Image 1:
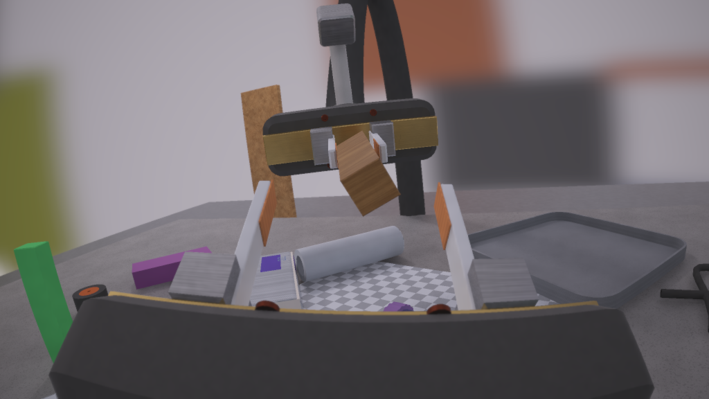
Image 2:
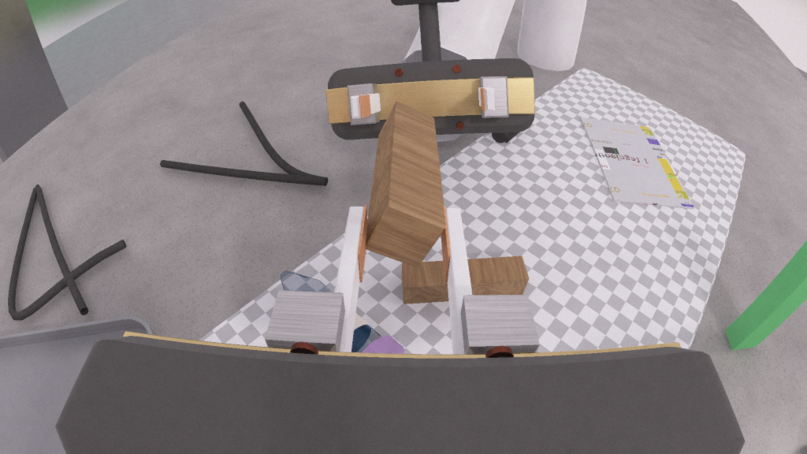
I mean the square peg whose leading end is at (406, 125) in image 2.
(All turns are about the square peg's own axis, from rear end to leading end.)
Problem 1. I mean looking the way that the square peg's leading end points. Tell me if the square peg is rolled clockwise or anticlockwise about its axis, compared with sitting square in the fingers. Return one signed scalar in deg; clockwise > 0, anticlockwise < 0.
25

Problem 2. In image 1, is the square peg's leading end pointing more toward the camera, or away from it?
toward

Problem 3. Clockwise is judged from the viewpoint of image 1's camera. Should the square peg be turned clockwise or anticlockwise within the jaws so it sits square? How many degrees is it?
clockwise, 25°

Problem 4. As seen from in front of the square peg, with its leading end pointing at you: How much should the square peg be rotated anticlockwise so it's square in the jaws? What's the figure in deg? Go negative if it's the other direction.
-25

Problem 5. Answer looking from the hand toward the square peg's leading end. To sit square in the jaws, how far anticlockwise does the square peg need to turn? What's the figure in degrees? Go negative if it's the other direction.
25
